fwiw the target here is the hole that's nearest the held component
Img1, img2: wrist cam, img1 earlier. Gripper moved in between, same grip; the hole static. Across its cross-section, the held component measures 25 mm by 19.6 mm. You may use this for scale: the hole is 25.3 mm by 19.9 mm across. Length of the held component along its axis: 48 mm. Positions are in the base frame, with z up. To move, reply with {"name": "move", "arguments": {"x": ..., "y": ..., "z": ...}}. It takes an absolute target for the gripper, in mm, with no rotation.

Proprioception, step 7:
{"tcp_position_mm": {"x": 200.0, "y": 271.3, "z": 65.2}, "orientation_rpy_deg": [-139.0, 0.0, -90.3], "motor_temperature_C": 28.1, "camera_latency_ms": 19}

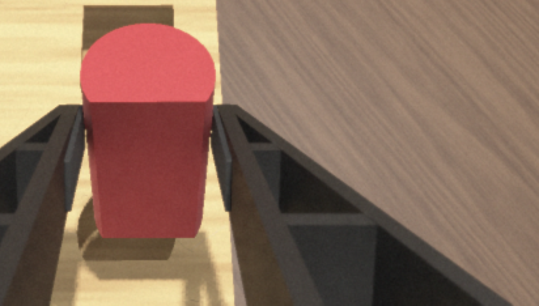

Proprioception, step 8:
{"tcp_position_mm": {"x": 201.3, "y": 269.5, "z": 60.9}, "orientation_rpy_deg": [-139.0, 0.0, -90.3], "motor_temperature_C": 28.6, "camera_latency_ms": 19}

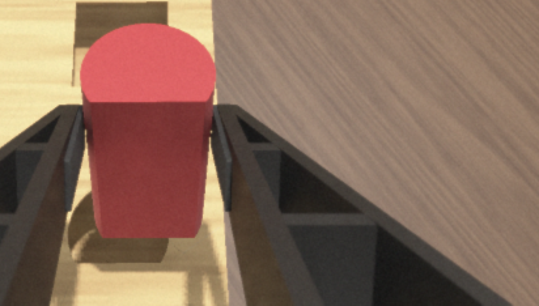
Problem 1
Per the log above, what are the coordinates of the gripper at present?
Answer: {"x": 201.3, "y": 269.5, "z": 60.9}

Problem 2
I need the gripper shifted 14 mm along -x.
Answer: {"name": "move", "arguments": {"x": 187.3, "y": 269.5, "z": 60.9}}
